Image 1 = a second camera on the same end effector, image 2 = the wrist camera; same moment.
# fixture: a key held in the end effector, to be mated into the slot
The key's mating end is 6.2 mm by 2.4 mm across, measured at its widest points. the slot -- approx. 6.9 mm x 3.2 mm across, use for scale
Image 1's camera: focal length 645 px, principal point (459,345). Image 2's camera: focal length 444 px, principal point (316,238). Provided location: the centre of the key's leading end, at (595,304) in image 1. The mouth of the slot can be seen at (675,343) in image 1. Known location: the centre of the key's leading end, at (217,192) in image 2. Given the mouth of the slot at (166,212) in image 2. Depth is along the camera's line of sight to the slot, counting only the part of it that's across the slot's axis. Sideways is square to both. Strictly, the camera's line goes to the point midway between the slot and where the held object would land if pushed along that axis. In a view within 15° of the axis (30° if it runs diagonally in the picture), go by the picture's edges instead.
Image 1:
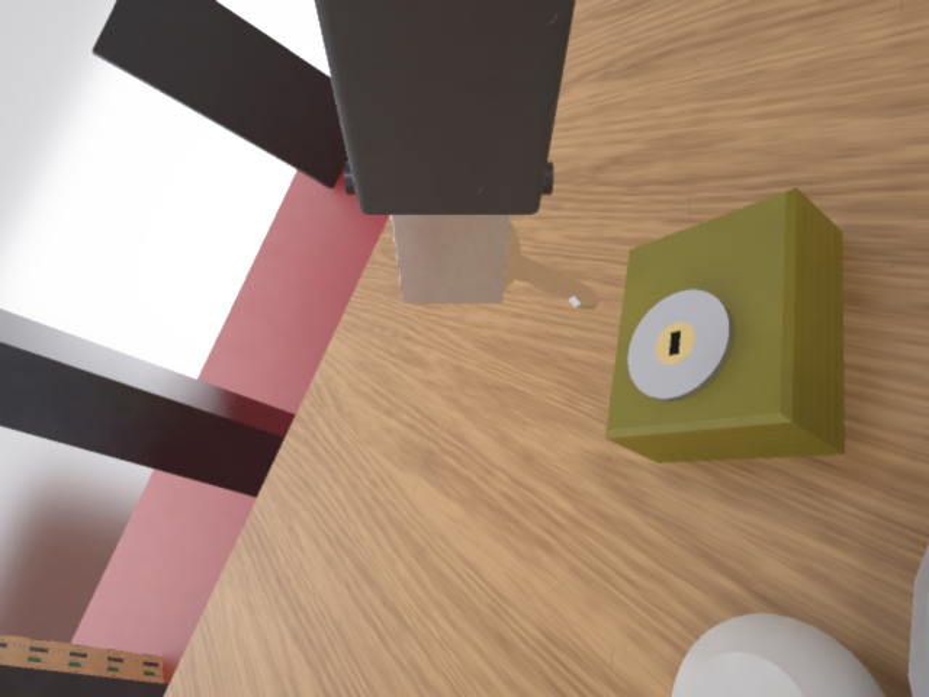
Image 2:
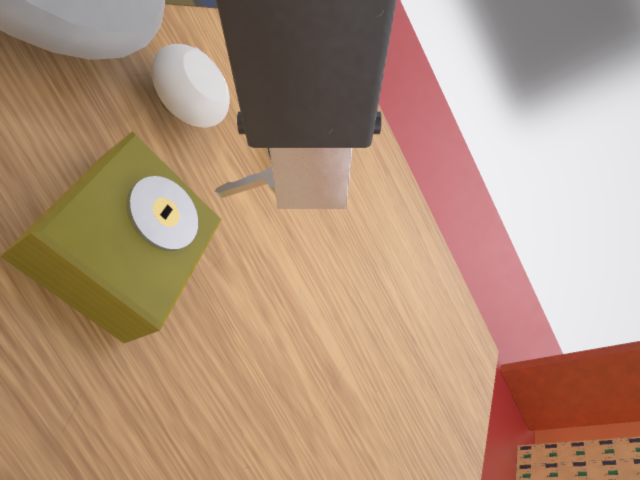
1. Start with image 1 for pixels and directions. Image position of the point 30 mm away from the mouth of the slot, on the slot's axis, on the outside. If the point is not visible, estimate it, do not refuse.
(598,295)

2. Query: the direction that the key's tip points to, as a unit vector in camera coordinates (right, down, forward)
[0.87, 0.35, 0.36]

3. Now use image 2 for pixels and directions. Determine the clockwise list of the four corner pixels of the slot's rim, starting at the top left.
(167,203), (173,209), (165,220), (159,214)

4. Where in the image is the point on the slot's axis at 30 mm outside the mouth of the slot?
(215,182)

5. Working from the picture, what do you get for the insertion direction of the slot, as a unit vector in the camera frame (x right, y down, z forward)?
[-0.78, 0.32, 0.54]

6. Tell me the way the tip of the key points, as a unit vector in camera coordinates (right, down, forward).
[-0.87, 0.20, 0.45]

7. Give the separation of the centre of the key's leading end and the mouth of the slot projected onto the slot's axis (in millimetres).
27.2 mm

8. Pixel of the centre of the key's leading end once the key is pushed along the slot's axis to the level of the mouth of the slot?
(172,217)

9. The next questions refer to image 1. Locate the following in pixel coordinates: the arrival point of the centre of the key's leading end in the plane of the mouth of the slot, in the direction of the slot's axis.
(664,346)

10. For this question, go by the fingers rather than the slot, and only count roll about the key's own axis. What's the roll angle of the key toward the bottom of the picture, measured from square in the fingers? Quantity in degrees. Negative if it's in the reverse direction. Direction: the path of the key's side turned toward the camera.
+13.7

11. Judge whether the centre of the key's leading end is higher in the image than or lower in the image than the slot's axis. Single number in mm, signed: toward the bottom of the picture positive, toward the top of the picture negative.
+2.2

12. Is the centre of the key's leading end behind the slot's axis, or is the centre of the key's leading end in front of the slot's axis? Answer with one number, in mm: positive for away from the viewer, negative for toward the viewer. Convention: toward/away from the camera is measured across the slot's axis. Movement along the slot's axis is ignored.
+2.7

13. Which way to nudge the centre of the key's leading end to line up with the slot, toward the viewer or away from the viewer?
toward

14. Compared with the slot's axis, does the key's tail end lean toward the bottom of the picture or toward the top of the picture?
down

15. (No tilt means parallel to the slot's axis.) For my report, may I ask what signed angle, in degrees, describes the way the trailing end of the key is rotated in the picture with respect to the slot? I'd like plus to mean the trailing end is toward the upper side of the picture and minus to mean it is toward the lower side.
-5.7°

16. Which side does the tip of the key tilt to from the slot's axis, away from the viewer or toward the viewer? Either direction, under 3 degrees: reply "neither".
toward

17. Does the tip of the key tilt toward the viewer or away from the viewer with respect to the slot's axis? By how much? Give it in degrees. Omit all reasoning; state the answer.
toward, 8.2 degrees

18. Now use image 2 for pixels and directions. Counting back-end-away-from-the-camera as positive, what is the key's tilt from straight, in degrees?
3.0 degrees

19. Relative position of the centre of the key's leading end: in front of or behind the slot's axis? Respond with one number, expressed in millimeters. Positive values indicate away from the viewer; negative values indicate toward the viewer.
+1.3

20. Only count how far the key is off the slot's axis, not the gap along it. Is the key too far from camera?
Yes
